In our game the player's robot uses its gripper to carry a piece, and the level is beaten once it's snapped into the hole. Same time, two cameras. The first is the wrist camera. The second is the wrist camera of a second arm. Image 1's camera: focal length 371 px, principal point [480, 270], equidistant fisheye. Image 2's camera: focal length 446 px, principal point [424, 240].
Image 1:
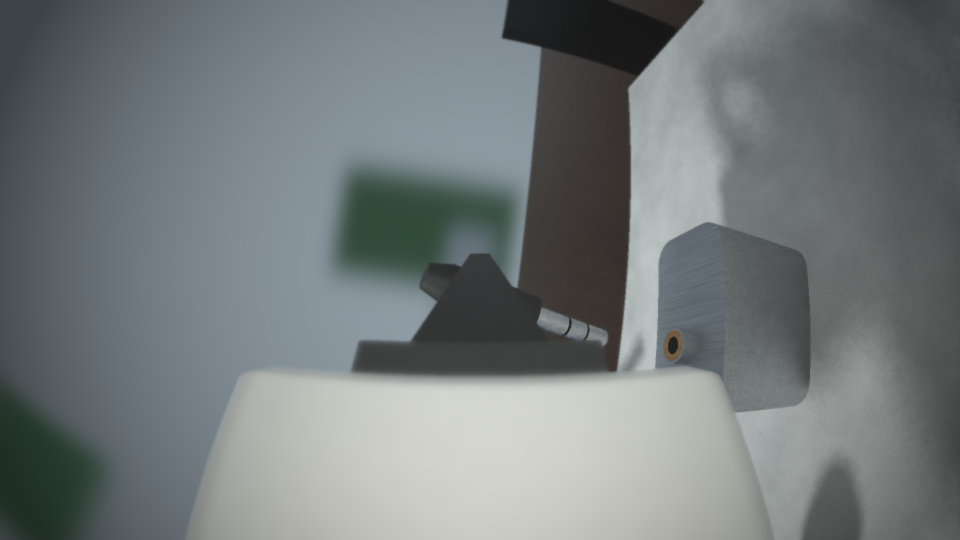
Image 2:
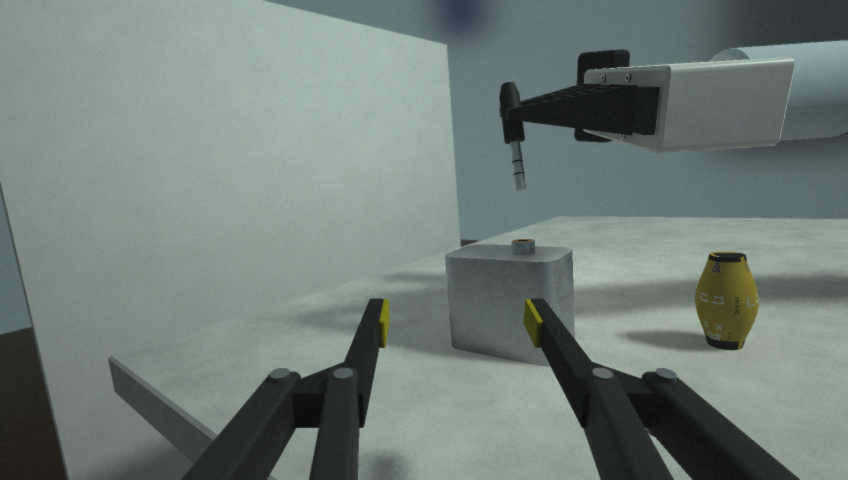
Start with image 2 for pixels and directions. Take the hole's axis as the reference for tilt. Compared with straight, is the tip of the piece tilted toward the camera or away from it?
The tip is tilted 14.4° toward the camera.
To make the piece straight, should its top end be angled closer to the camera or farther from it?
It should be angled closer to the camera.
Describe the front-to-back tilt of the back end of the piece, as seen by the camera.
Leaning away from the camera
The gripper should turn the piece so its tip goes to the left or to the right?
So the tip goes to the left.
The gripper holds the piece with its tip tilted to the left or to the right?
The tip is tilted to the right.
